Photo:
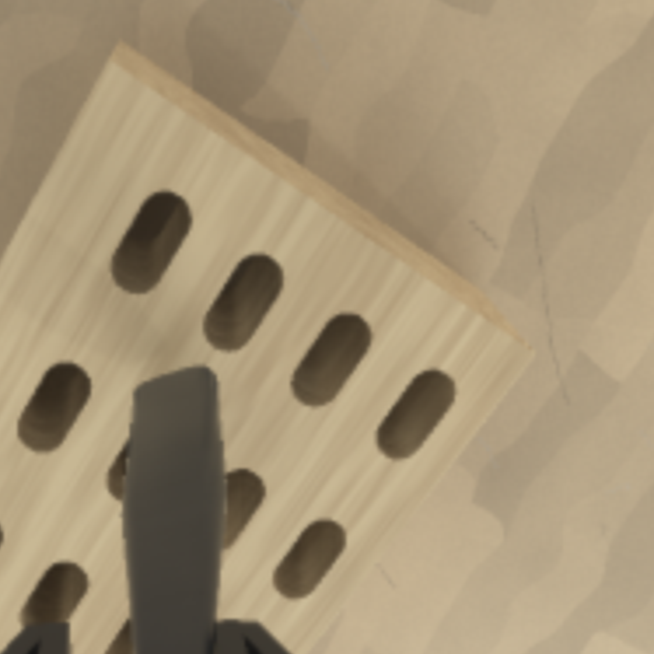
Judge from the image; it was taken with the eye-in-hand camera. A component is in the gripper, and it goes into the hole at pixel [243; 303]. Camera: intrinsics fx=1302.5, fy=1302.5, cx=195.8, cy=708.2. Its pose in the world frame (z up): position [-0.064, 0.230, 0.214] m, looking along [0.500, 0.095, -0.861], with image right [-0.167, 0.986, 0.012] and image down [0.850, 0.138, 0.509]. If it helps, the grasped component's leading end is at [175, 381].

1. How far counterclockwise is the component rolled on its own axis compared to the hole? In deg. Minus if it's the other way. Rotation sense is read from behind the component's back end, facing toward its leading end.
-41

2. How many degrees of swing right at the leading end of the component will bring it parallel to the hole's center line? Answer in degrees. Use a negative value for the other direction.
0

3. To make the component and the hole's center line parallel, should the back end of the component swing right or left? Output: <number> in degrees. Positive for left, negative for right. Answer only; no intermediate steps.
0

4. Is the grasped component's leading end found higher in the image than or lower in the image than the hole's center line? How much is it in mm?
Lower, 10 mm

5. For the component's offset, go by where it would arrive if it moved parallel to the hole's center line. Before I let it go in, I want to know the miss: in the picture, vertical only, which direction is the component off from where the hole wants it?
Down

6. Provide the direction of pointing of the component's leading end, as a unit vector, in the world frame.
[0.00, 0.00, -1.00]

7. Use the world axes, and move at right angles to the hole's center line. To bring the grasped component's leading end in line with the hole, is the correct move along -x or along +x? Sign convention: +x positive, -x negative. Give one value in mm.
-11

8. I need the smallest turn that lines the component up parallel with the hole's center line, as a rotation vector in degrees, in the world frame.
[0, 0, 0]

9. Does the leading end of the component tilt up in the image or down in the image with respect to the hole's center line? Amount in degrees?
0°

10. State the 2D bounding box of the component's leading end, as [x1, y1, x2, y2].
[150, 366, 200, 395]

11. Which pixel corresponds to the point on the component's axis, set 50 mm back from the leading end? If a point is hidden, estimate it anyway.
[174, 523]

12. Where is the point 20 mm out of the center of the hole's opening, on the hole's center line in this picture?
[250, 343]

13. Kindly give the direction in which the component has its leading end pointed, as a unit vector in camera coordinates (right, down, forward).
[-0.01, -0.51, 0.86]

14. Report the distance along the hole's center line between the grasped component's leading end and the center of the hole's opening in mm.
Unclear from nearly end-on: about 0 to 5 mm. A side view would settle it.

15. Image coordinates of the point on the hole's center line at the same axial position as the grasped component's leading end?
[243, 308]

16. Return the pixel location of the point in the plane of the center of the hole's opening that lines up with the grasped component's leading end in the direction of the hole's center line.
[175, 375]

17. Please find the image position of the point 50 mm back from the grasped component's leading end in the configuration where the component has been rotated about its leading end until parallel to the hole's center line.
[174, 523]
